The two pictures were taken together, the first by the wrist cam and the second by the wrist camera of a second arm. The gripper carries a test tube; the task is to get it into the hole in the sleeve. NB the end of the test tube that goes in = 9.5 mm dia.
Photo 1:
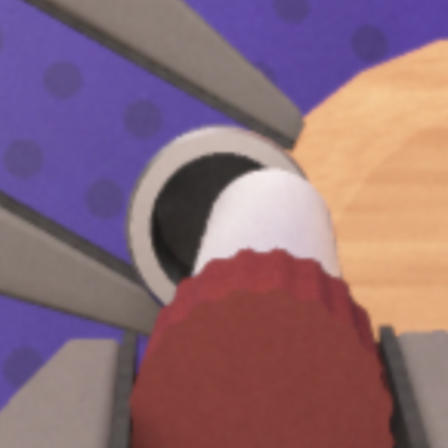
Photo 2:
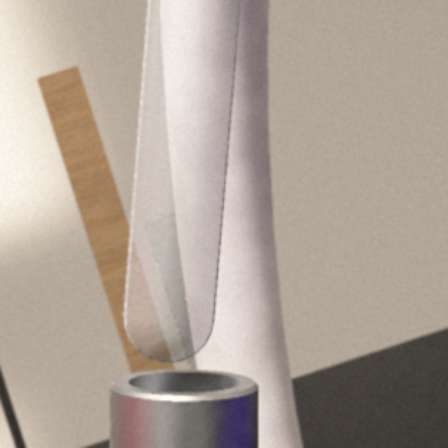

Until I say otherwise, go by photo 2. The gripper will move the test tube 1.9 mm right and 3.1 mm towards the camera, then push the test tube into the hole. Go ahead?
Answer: Not yet. Swing the test tube's tail end 5° left, pivoting on its tip. Then make that move, and push it straight in.
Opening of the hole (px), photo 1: [223, 227]
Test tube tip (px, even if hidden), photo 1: [271, 227]
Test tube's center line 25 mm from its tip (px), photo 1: [268, 274]
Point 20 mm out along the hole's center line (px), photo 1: [225, 242]
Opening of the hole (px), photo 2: [184, 381]
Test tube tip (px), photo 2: [165, 361]
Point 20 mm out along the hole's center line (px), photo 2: [184, 184]
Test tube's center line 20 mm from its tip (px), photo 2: [180, 170]
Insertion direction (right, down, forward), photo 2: [0.00, 1.00, 0.05]
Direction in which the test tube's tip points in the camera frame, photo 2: [-0.08, 1.00, 0.05]
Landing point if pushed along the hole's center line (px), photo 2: [165, 376]
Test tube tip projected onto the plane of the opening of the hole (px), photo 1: [270, 226]
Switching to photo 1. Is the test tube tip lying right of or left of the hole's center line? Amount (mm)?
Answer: 3.7 mm right
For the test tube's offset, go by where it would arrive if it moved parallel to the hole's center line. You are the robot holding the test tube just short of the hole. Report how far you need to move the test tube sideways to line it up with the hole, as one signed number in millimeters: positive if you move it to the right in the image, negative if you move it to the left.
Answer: -3.7 mm
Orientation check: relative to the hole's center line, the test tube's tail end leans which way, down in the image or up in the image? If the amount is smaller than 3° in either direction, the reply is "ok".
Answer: Down
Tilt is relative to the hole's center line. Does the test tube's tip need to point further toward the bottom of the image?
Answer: Yes
